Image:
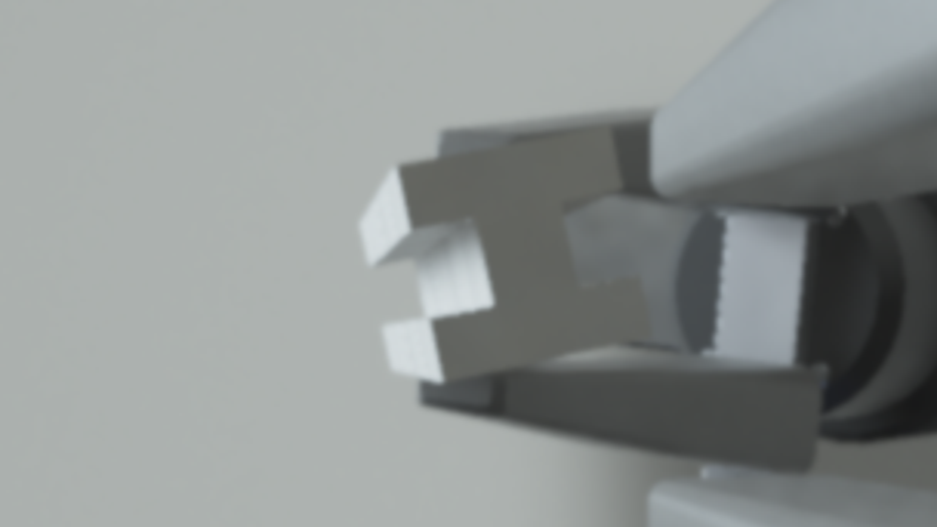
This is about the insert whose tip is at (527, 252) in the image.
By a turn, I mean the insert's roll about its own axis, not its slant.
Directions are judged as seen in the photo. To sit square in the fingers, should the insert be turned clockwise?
Yes
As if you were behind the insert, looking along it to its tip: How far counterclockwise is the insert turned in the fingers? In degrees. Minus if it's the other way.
-16.2
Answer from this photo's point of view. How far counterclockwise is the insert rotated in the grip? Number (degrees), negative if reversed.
16.2
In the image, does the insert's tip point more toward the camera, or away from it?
Toward
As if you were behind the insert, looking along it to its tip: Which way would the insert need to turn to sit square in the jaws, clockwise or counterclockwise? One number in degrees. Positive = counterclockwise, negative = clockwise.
16.2
